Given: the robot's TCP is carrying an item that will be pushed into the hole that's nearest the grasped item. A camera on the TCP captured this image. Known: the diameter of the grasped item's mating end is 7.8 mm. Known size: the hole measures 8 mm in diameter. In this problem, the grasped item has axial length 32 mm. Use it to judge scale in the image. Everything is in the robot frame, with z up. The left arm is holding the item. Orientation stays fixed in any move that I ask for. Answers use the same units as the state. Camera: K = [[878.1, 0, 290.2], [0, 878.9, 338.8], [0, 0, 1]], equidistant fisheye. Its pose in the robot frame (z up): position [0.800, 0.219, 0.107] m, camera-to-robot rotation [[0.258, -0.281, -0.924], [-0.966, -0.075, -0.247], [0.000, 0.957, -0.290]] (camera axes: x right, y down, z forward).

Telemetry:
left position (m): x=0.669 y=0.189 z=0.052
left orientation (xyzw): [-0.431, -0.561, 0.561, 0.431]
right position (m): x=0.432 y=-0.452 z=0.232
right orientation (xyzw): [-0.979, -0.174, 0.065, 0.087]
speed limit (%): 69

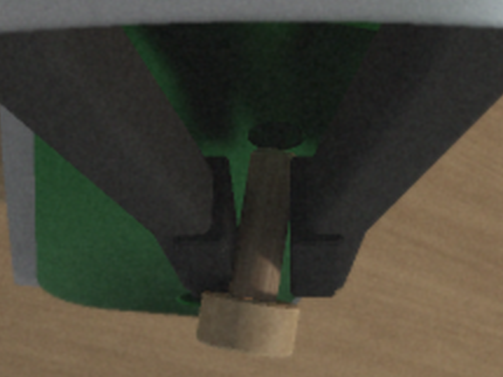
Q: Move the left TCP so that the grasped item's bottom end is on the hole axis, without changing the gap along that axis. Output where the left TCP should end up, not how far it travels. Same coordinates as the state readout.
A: x=0.671 y=0.190 z=0.052
